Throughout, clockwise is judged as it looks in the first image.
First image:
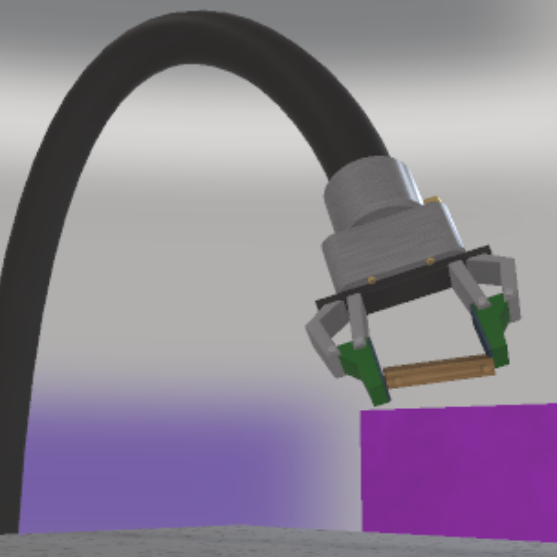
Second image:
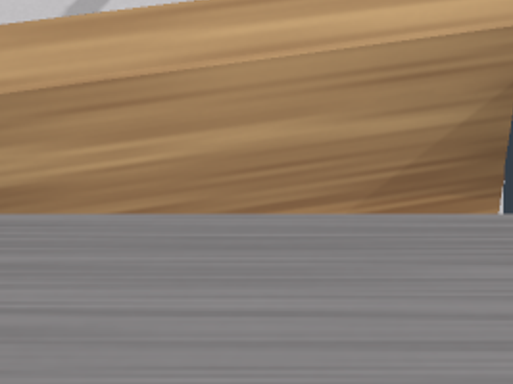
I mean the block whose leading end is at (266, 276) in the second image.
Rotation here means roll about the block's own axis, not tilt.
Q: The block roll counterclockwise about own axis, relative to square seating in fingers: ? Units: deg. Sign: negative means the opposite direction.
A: -10
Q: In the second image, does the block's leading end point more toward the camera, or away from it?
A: Away
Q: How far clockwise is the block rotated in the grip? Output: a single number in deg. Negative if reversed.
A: 10
